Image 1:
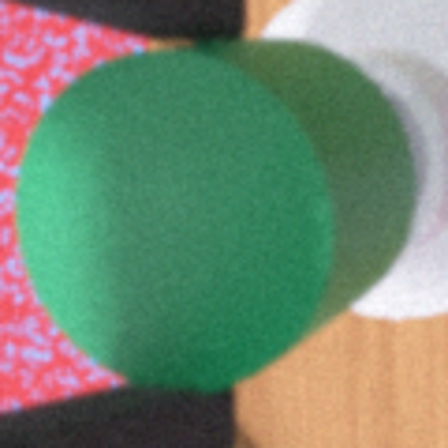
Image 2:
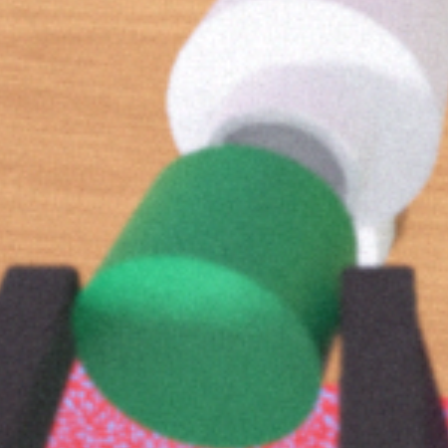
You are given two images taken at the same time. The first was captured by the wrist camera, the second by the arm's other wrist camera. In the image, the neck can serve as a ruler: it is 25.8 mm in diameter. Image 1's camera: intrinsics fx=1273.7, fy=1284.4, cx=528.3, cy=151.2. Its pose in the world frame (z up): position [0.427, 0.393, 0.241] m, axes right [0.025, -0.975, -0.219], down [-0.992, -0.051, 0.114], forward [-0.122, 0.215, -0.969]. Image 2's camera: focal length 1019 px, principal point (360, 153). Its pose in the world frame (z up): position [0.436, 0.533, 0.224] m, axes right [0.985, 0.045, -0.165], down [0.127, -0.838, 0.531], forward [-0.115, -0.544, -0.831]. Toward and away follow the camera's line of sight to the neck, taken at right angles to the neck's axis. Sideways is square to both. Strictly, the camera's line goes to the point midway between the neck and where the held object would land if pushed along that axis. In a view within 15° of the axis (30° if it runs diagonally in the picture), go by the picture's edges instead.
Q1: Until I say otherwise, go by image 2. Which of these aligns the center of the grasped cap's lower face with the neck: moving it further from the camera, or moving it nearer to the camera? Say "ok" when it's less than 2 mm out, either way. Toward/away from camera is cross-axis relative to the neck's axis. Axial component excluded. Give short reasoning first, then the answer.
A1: Image 2: leading end at (250, 237), neck at (277, 183)
Image 1: leading end at (280, 181), neck at (341, 162)
Let g be the gap along the axis, d the offset away from image 2's camera, and s the offset to the right in image 2
s ≈ -0.5 mm
In image 2 it looks 8.3 mm out along the axis: 0.6 g + 0.8 d = 8.3
In image 1 it looks 6.7 mm out along the axis: 0.38 g - 0.72 d - 0.58 s = 6.7
Solving: g = 15.1 mm, d = -0.9 mm
Final answer: ok
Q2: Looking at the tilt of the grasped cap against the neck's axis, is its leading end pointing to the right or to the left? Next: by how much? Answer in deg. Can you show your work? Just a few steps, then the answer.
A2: Leading end at (250, 237)
20 mm back along its center line: (204, 338)
If it were straight, that would be at (208, 338)
The difference has a component of 3.1 px to the left
At about 8.38 px/mm, that's 3.1 / 8.38 = 0.4 mm
Its back end leans asin(0.4 / 20) = 1° that way, so its leading end points to the right
Final answer: Right, 1°
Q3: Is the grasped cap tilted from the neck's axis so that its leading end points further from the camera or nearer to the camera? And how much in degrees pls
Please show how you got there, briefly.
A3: If it were straight, the grasped cap would be seen about 40° from end-on
It's seen about 41° from end-on
Its back end leans 41 - 40 = 1° further from the camera, so its leading end points nearer to the camera
Final answer: Nearer, 1°
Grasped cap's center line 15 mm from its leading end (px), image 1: (215, 206)
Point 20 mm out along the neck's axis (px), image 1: (270, 187)
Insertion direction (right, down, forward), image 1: [0.22, -0.11, 0.97]
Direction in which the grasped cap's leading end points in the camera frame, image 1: [0.22, -0.13, 0.97]
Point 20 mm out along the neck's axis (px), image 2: (242, 266)
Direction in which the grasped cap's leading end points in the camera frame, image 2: [0.19, -0.53, 0.83]
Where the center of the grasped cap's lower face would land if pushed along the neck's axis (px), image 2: (276, 176)
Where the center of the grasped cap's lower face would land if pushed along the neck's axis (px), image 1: (332, 163)
